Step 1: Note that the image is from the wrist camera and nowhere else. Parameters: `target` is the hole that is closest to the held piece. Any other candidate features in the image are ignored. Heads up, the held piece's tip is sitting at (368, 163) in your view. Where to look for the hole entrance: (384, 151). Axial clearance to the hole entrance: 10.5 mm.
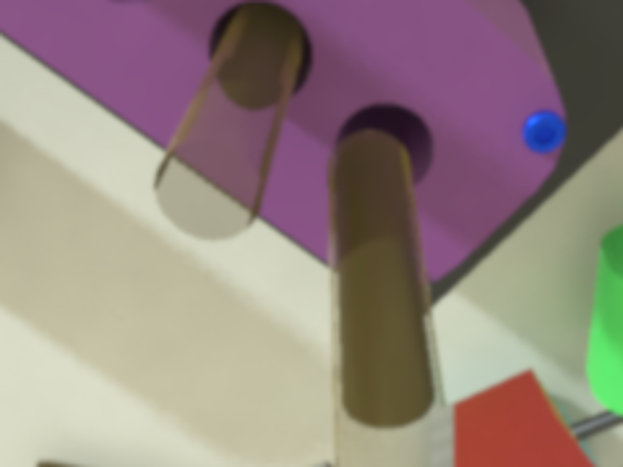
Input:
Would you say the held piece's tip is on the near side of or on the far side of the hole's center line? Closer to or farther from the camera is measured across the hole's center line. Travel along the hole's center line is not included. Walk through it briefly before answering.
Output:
Tip at (368, 163), hole at (384, 151)
Gap along the axis ≈ 10.5 mm
Pushed straight in, it lands at (370, 129)
Its miss has a component of 21.0 px to the near side
Scale that way ≈ 7.16 px/mm
Offset = 21.0 / 7.16 = 2.9 mm
=> Near side
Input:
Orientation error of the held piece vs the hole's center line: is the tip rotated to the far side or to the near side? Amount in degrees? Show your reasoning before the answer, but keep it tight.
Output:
Tip at (368, 163)
30 mm back along its center line: (382, 328)
If it were straight, that would be at (359, 297)
The difference has a component of 31.6 px to the far side
At about 8.62 px/mm, that's 31.6 / 8.62 = 3.7 mm
Its back end leans asin(3.7 / 30) = 7° that way, so its tip points to the near side
=> Near side, 7 degrees
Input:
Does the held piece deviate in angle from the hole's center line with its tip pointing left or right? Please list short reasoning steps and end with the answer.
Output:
Tip at (368, 163)
30 mm back along its center line: (382, 328)
If it were straight, that would be at (359, 297)
The difference has a component of 24.5 px right
At about 10.39 px/mm, that's 24.5 / 10.39 = 2.4 mm
Its back end leans asin(2.4 / 30) = 5° that way, so its tip points left
=> Left
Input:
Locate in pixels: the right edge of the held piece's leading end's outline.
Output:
(404, 163)
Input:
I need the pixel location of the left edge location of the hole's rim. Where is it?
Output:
(334, 149)
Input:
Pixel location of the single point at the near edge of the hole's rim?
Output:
(386, 102)
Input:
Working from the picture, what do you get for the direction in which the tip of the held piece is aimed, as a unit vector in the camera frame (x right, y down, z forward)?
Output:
[-0.01, -0.69, 0.72]
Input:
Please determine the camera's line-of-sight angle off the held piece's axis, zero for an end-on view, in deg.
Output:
32 degrees
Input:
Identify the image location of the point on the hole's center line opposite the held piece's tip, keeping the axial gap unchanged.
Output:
(383, 186)
